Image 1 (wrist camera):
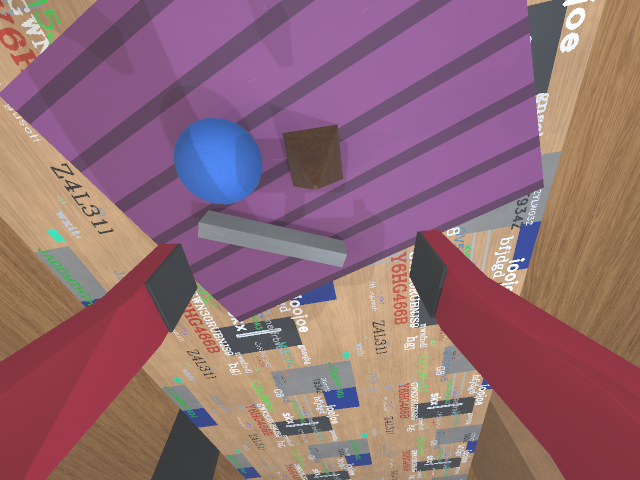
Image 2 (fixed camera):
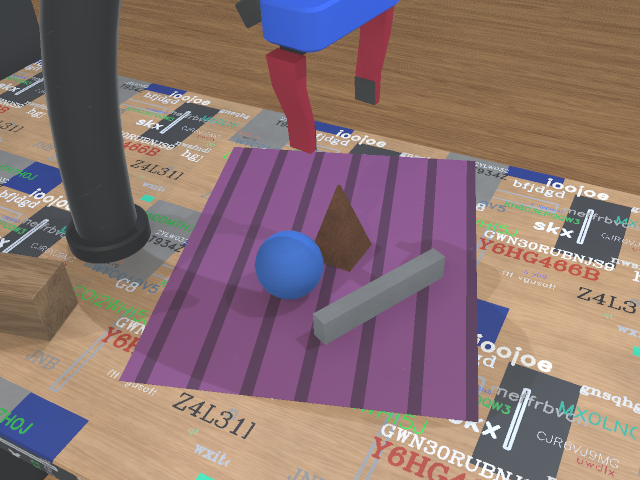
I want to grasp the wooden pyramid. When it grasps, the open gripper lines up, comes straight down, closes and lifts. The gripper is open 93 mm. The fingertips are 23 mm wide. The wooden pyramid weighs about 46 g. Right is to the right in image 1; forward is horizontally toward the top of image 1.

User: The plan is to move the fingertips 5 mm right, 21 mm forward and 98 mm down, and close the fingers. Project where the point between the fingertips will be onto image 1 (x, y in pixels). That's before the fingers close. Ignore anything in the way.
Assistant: (311, 155)

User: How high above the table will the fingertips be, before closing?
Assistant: 63 mm

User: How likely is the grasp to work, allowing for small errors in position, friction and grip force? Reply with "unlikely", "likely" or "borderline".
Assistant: likely
